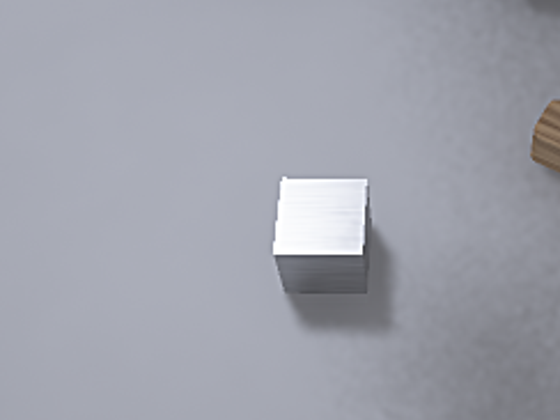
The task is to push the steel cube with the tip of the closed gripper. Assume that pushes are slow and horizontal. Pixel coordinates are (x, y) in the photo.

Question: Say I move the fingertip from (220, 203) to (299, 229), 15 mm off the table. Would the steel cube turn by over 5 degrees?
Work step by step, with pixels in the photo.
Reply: In the photo, it goes mostly right.
The center of mass is at (325, 236).
The push's line passes through the center of mass.
Pushing right, through the center of mass, slides it with almost no turn.
Answer: No
